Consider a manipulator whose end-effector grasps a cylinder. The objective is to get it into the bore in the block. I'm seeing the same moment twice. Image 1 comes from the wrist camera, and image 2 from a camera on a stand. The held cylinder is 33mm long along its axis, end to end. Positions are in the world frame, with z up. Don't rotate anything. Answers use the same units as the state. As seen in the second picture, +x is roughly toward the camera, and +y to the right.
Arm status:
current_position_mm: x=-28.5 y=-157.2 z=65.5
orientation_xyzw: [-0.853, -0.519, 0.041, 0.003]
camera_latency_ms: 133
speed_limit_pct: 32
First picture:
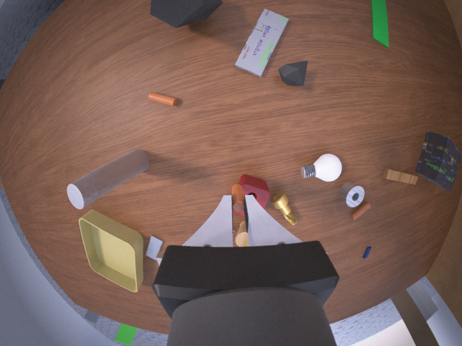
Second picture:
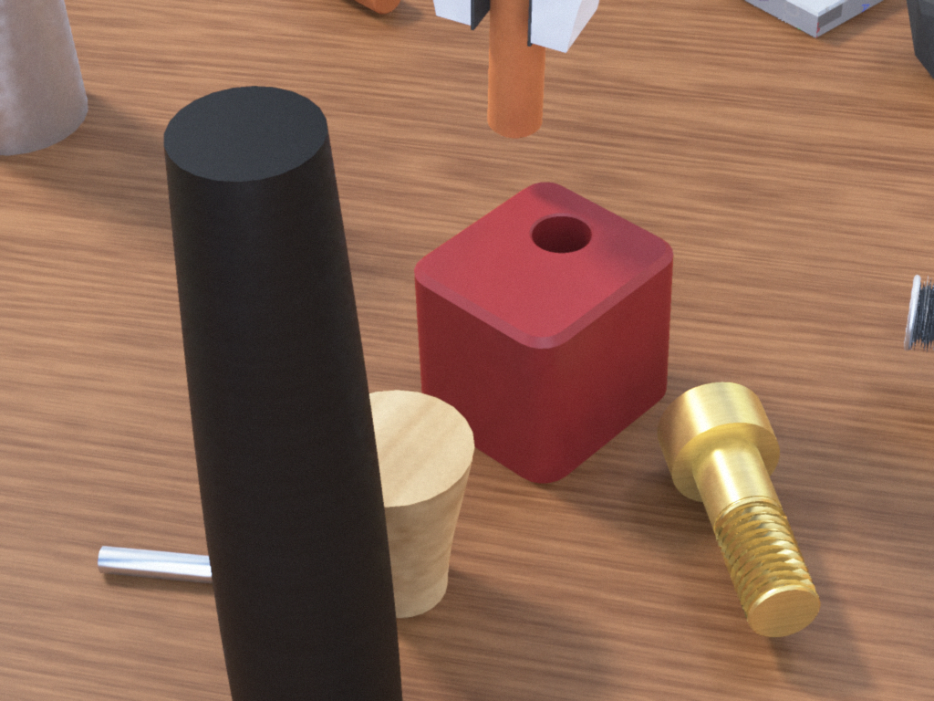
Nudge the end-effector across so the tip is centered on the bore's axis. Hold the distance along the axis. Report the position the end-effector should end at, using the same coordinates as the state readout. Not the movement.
x=-9.2 y=-150.4 z=65.5
